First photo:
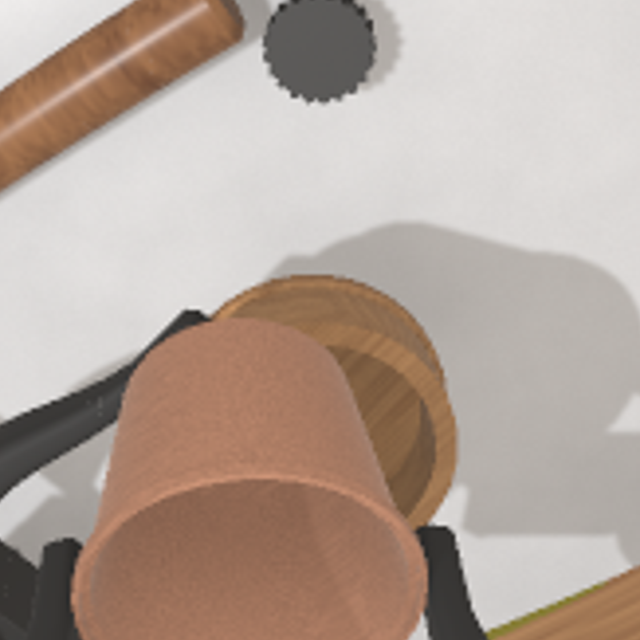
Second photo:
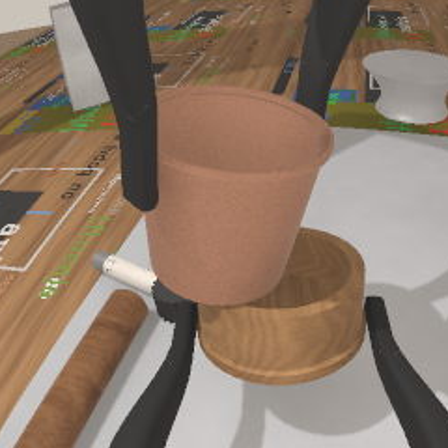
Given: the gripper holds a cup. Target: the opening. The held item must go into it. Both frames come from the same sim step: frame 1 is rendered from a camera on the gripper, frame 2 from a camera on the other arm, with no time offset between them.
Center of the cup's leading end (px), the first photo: [237, 414]
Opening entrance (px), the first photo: [317, 457]
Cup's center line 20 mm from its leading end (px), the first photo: [243, 492]
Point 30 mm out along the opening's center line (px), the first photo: [331, 544]
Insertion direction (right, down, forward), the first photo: [0.02, -0.41, 0.91]
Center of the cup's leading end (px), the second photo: [217, 257]
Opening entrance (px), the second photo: [279, 265]
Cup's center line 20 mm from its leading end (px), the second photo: [223, 201]
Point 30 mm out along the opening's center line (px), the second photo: [275, 173]
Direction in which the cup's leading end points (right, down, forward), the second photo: [-0.14, 0.78, 0.61]
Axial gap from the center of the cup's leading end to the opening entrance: 5 mm
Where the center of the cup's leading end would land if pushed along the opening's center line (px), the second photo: [218, 271]
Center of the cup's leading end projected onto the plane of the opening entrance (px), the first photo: [237, 402]
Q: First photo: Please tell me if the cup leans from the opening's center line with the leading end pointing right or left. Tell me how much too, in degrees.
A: 1.2° left
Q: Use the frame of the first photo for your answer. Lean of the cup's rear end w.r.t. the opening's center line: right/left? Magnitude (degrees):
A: 1.2° right
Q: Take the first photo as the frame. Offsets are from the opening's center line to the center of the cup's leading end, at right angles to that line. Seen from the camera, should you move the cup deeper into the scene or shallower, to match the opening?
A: Deeper
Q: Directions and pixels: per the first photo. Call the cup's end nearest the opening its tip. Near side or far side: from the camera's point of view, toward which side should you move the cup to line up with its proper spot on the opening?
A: Far side
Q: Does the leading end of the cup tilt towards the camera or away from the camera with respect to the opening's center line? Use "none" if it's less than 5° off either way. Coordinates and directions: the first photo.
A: Towards
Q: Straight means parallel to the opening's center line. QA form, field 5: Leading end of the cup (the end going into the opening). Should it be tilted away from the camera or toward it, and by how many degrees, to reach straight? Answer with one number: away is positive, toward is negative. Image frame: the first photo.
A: 13.6°
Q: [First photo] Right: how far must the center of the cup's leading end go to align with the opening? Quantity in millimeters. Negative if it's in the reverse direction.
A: 14
